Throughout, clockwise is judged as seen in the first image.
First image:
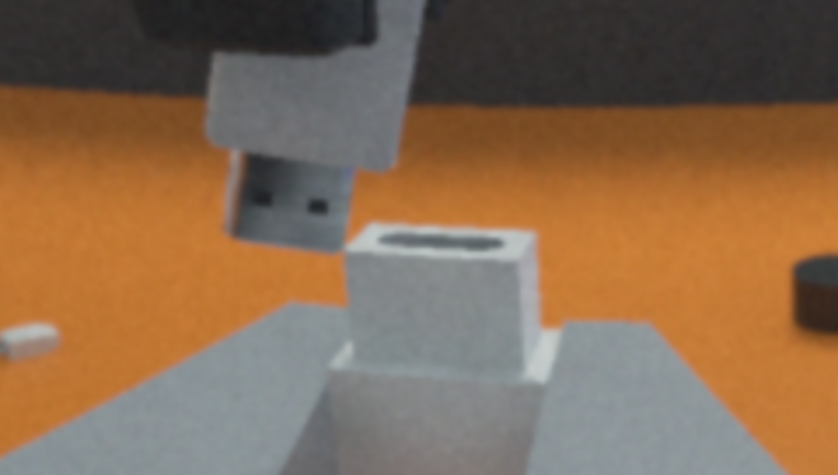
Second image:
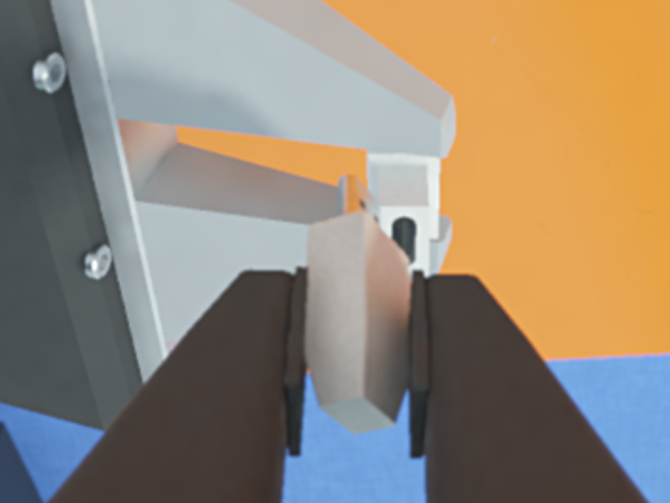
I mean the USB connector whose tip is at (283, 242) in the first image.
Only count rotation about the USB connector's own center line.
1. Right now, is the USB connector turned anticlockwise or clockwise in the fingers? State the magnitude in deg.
27 degrees anticlockwise
